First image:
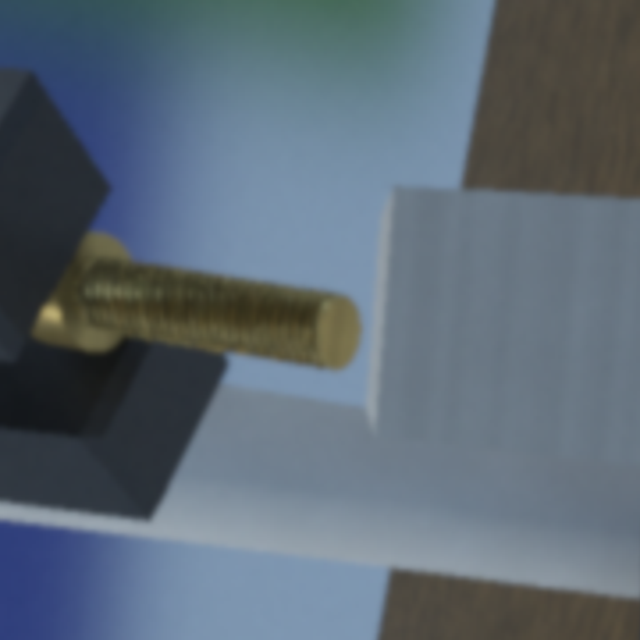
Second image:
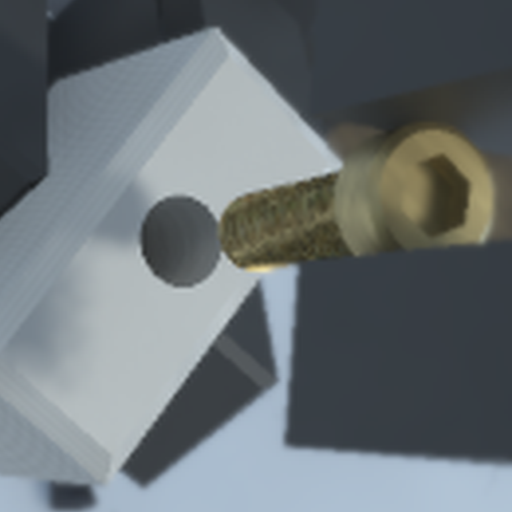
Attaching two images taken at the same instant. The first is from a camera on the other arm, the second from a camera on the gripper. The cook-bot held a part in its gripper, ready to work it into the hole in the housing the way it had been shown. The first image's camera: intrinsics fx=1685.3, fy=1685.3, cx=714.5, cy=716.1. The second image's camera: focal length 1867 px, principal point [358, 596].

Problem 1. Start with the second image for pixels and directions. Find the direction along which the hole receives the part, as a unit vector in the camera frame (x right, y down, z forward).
[-0.53, -0.09, 0.84]

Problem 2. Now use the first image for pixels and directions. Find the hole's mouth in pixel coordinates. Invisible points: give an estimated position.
[470, 337]

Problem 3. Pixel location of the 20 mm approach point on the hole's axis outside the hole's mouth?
[238, 317]

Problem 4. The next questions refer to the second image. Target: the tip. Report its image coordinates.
[252, 233]

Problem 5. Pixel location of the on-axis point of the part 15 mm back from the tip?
[342, 215]

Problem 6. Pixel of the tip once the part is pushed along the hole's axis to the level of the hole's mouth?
[188, 242]

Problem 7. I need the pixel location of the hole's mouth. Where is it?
[181, 241]

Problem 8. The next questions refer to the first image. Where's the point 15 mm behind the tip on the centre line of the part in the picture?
[180, 306]

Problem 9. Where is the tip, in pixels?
[341, 333]

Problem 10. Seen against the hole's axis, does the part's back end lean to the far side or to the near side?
far side

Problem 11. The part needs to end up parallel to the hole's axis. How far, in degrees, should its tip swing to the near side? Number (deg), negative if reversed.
-3

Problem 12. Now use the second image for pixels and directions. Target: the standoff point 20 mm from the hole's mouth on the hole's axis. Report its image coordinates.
[308, 223]

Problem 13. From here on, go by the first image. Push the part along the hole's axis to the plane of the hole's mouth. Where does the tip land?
[467, 344]

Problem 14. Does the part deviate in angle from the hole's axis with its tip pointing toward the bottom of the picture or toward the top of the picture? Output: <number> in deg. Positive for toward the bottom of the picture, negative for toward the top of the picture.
4

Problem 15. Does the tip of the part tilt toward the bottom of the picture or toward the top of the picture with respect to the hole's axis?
down

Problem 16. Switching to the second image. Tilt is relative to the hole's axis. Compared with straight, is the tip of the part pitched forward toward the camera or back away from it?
The tip is pitched back away from the camera.

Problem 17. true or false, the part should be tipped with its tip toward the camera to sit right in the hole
true

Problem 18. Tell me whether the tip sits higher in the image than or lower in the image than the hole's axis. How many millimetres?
0 mm
